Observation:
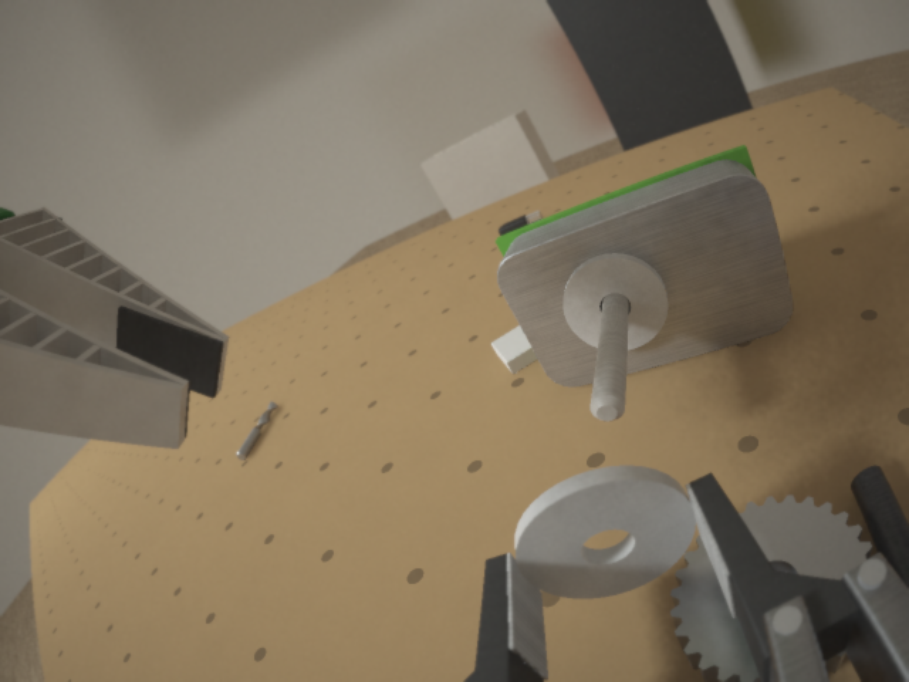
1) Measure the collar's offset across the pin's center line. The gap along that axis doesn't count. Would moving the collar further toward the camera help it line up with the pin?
Yes
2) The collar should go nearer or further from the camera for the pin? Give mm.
Nearer, 1.3 mm.
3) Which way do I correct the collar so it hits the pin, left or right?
left
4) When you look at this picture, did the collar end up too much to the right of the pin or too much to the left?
right
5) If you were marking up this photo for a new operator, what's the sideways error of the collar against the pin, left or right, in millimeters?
Right, 2.8 mm
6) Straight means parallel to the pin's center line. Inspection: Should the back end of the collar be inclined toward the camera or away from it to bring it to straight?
The back end should be inclined 8° away from the camera.
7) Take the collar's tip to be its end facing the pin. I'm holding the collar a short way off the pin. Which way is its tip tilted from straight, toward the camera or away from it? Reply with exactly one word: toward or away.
away
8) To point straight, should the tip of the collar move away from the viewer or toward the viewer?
toward
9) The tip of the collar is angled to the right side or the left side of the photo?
It is angled to the left side.
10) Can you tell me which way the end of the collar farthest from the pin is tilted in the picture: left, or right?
Right
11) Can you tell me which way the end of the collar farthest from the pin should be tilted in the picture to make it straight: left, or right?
Left
